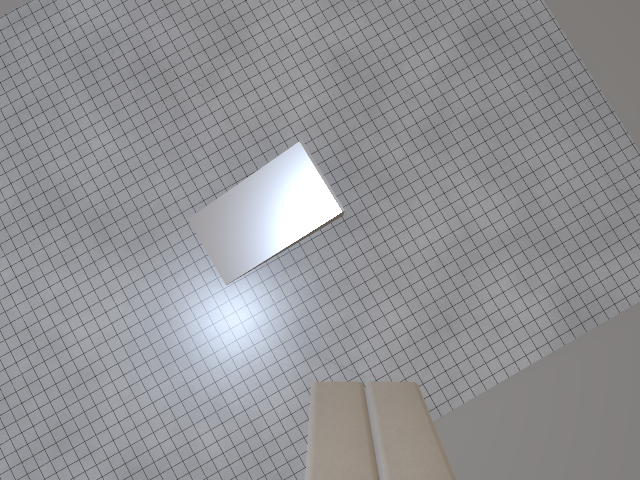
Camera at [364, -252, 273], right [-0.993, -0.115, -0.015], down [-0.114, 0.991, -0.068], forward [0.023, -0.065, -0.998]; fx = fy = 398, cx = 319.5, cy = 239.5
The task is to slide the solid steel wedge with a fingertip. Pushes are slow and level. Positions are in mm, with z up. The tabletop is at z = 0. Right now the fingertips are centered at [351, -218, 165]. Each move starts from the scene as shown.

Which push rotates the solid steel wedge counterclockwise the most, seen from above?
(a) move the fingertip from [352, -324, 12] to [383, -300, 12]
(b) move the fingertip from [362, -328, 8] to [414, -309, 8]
(b)

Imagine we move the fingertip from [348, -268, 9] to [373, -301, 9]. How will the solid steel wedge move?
It slides, and turns counterclockwise by about 25° (seen from above).

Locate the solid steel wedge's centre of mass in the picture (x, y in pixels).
[279, 206]

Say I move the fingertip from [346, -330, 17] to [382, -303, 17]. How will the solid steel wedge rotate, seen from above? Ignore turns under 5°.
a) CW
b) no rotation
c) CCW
b

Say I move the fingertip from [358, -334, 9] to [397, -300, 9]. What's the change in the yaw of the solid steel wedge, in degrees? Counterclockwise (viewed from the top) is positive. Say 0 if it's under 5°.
13

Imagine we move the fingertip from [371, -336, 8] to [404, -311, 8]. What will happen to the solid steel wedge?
It slides, and turns counterclockwise by about 30° (seen from above).

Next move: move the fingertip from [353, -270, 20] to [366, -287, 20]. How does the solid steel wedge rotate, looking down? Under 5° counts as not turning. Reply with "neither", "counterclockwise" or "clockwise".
counterclockwise

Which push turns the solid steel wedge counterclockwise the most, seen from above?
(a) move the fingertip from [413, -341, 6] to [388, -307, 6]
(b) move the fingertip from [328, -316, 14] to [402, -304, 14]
(b)
